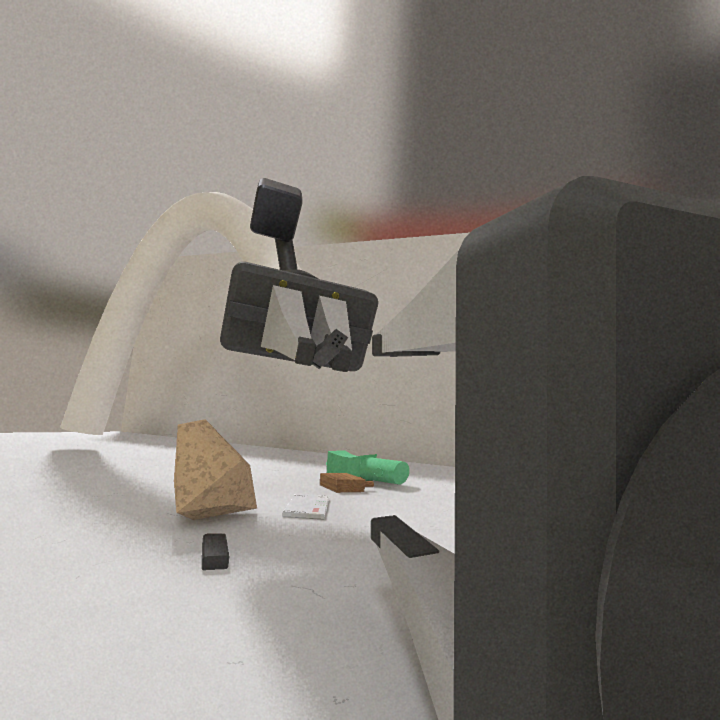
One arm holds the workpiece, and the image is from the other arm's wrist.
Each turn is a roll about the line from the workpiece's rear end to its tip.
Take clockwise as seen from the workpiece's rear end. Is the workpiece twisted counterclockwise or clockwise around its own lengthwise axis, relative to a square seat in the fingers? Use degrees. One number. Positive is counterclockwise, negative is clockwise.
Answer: 25

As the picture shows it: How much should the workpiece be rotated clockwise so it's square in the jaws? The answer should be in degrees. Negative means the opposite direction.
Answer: -25
